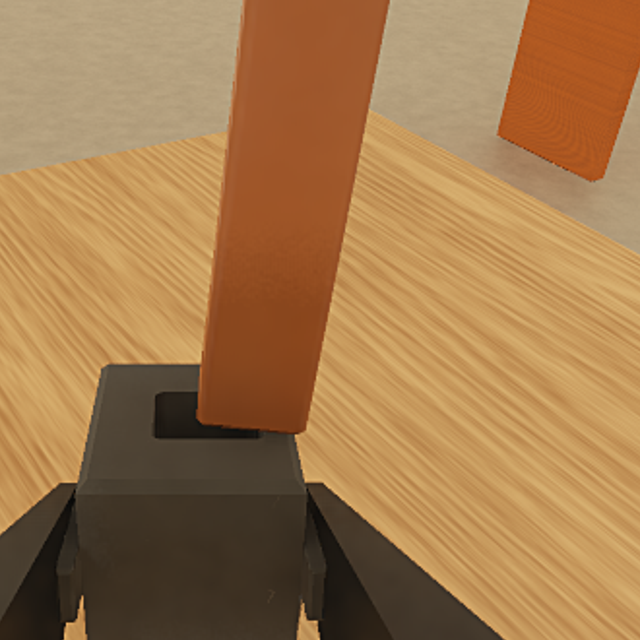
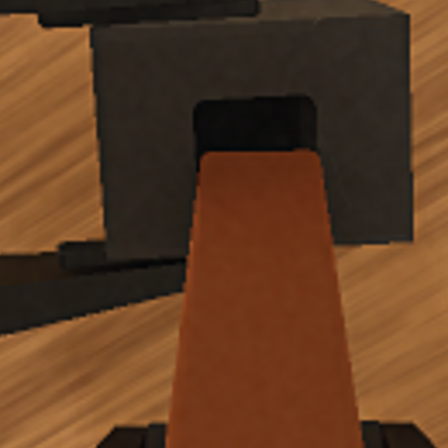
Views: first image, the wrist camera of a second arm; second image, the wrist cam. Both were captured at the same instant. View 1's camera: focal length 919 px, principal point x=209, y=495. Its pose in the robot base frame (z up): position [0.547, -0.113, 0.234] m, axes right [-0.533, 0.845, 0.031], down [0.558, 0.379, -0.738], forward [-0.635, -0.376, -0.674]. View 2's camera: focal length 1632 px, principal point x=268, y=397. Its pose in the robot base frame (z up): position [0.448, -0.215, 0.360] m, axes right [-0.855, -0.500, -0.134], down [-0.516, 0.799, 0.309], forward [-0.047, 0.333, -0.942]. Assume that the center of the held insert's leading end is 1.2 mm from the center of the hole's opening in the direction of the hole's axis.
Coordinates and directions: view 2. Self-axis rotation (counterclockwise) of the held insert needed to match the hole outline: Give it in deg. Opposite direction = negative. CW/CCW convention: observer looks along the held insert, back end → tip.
+2

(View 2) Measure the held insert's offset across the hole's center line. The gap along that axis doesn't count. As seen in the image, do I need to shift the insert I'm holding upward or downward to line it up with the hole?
upward

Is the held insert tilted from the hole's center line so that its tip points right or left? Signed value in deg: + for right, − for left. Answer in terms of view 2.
+3

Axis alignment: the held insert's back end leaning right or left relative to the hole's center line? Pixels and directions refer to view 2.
Left

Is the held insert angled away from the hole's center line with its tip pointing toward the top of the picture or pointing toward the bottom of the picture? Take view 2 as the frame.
Up
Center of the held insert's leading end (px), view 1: x=250, y=406
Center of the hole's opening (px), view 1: x=207, y=414
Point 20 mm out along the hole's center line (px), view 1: x=208, y=280
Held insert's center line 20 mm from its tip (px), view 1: x=270, y=275
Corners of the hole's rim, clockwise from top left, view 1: x=155, y=391, x=258, y=391, x=266, y=439, x=151, y=439
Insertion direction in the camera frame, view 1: [-0.01, 0.86, 0.51]
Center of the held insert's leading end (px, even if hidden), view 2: x=260, y=208
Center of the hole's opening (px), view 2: x=257, y=159
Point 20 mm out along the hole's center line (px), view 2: x=266, y=183
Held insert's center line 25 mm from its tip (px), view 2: x=261, y=267
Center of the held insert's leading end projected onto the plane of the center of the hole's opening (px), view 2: x=260, y=206
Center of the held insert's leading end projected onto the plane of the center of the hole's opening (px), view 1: x=249, y=414

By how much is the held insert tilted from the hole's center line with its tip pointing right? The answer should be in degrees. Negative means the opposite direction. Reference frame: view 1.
-6

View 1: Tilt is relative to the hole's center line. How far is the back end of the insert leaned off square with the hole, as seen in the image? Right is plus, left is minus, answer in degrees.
6°
